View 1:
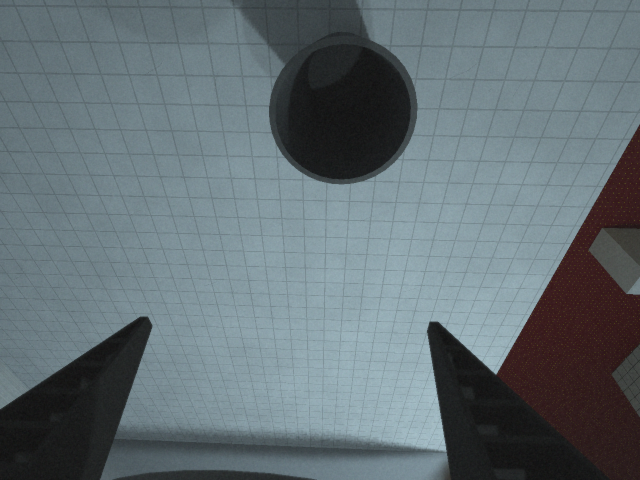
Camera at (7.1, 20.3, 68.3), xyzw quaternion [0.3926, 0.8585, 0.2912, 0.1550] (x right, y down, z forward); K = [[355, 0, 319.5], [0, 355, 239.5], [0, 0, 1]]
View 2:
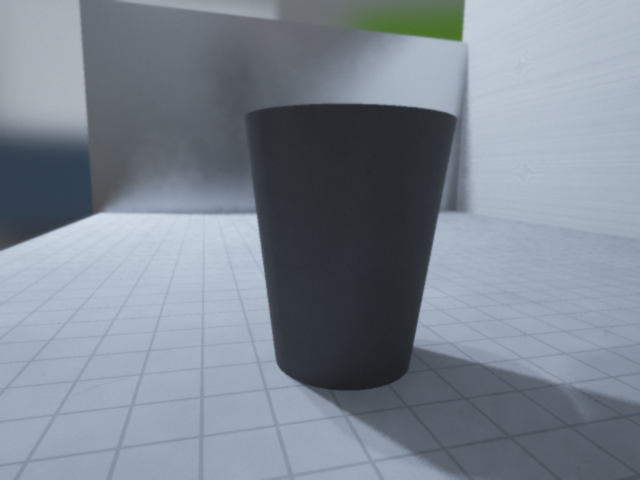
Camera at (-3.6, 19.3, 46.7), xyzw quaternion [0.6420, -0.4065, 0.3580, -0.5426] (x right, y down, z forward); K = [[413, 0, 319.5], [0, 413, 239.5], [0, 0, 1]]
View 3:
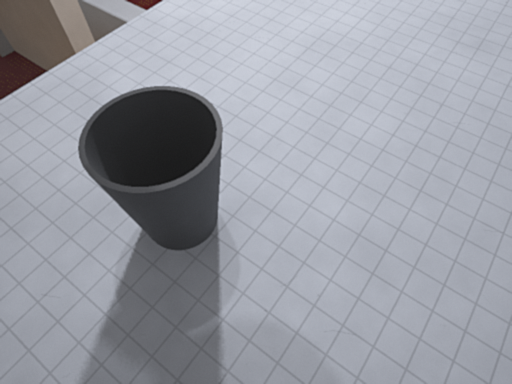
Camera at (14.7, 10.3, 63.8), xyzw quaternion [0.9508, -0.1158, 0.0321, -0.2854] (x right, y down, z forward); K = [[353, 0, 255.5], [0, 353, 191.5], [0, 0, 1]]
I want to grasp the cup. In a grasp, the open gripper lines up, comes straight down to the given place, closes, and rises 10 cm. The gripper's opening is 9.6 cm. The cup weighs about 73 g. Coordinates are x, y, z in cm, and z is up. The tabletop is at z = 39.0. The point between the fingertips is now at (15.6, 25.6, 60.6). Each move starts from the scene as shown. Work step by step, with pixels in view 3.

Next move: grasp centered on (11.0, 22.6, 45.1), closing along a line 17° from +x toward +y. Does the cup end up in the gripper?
Open fingertips: (72, 245) and (220, 177)
Their height above the table: 6.1 cm
Way in: a finger hits the cup at (219, 137).
Answer: No.

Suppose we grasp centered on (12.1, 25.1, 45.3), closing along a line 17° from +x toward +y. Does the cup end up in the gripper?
Open fingertips: (92, 202) and (230, 142)
Their height above the table: 6.3 cm
Way in: clear.
The fingers overlap it by 3.5 cm from their tips.
Width at the pads: 8.0 cm
Once gripped, the pads press on it head-on.
Weight: about 73 g
Center of mass: (170, 184), 0.7 cm horizontally from the middle of where it's gripped
The pads can hold that.
Answer: Yes.

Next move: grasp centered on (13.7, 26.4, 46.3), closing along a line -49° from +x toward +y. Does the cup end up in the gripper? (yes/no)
Open fingertips: (132, 112) and (243, 175)
Their height above the table: 7.3 cm
Way in: clear.
The fingers overlap it by 2.5 cm from their tips.
Width at the pads: 7.6 cm
Once gripped, the pads press on it about 20° from head-on.
Weight: about 73 g
Center of mass: (170, 184), 2.0 cm horizontally from the middle of where it's gripped
The pads can hold that.
Answer: yes

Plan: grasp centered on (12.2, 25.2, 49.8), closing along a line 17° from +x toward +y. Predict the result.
Open fingertips: (58, 155) and (225, 90)
Their height above the table: 10.8 cm
Way in: clear.
Between the pads: nothing. They close 1.0 cm short of it.
Answer: The fingers miss it, and close on air.

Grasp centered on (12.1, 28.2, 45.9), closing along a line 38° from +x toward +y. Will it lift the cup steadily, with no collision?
Open fingertips: (102, 175) and (206, 93)
Their height above the table: 6.9 cm
Way in: a finger hits the cup at (79, 148).
Answer: No
